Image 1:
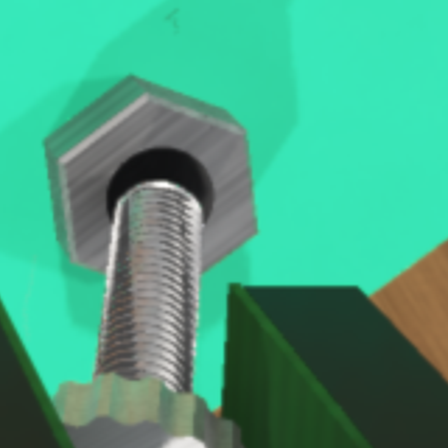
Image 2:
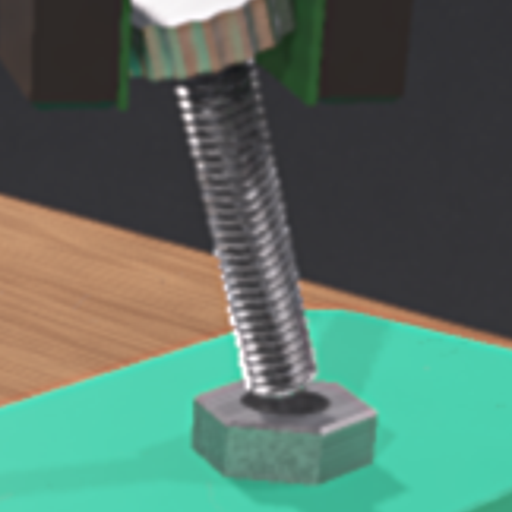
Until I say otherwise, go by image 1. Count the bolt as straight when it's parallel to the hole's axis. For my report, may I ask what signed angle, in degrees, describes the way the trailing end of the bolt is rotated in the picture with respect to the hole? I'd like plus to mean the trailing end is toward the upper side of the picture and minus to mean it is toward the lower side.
-9°
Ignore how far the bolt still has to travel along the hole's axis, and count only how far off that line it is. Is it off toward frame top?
No
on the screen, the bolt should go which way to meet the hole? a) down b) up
b
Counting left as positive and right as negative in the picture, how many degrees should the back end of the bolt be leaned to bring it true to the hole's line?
-18°
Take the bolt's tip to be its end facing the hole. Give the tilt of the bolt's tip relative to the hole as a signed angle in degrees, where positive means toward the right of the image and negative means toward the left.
+18°
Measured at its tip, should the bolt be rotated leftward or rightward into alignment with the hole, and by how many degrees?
Leftward, 18°
